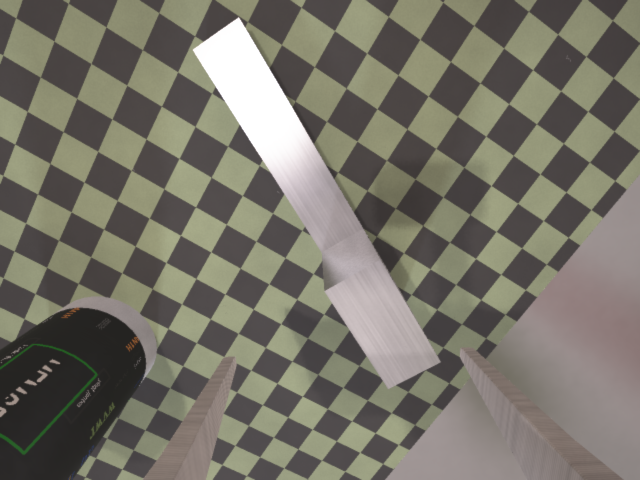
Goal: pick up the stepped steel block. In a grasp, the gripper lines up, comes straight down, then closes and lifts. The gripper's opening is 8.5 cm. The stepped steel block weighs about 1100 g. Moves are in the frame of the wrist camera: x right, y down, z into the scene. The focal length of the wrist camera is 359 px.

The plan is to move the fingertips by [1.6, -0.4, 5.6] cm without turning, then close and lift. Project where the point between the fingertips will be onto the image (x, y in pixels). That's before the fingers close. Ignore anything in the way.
[370, 315]

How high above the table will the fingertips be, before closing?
2.7 cm

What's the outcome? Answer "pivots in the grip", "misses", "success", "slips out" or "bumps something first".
pivots in the grip
